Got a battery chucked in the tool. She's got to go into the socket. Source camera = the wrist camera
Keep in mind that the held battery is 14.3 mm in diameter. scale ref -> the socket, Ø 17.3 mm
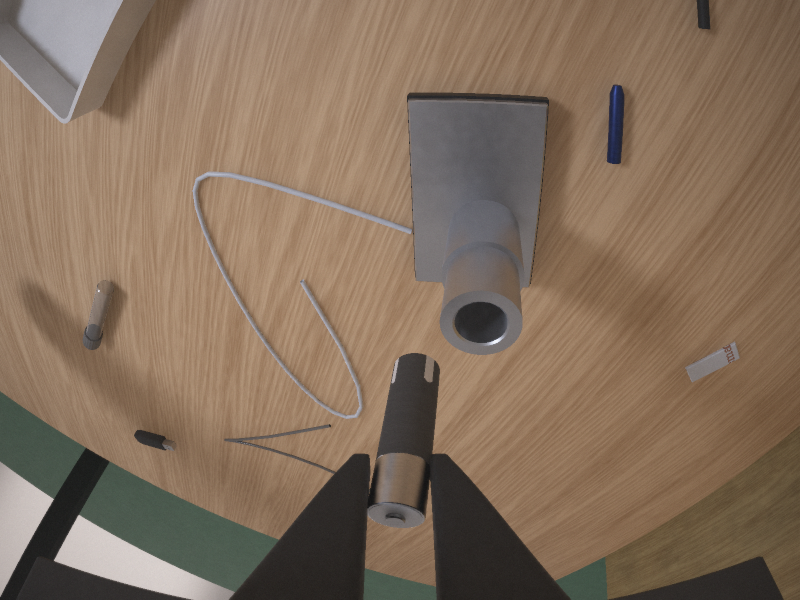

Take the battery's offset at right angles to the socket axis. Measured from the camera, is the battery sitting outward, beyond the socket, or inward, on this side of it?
Outward
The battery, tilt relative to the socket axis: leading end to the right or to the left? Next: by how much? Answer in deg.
left, 2.4°
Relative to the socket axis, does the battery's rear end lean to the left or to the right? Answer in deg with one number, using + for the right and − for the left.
2.4
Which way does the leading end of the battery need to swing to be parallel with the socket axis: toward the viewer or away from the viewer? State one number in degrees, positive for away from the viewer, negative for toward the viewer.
0.1
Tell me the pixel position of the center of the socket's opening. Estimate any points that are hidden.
(481, 324)
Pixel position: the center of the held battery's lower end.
(416, 368)
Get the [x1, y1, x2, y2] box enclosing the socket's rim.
[454, 303, 507, 344]
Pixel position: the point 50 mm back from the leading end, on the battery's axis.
(395, 517)
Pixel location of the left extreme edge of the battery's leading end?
(393, 366)
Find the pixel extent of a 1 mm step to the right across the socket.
3.1
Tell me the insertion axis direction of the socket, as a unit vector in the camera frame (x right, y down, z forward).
[0.17, -0.60, 0.78]
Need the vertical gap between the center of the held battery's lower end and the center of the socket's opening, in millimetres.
16 mm
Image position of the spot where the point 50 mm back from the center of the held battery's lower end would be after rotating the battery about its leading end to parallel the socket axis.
(386, 515)
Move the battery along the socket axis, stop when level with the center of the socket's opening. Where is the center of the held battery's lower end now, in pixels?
(423, 335)
